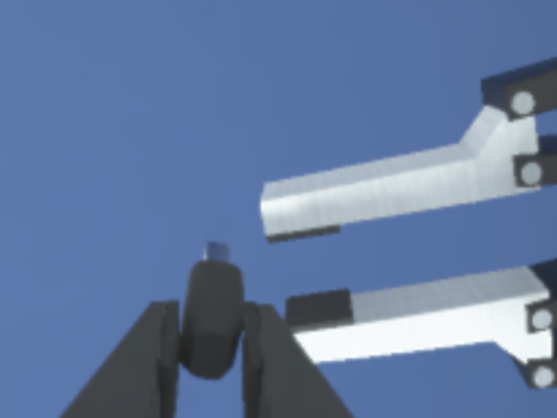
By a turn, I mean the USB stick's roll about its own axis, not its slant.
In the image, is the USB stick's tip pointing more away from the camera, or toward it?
Away

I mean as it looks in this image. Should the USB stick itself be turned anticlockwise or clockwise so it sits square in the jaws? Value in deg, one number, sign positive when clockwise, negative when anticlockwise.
-9
